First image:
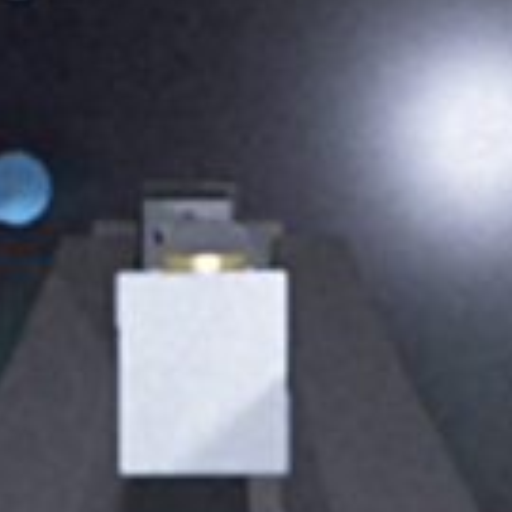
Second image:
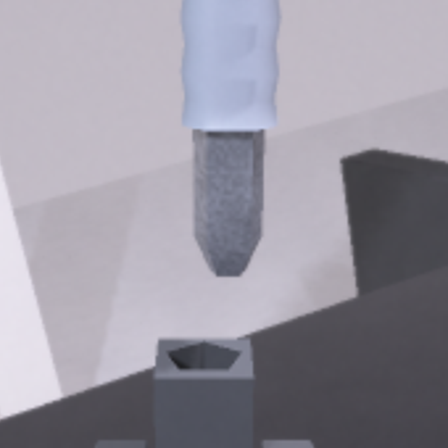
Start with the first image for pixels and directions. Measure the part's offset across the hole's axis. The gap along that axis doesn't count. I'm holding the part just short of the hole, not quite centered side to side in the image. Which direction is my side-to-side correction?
Leftward.
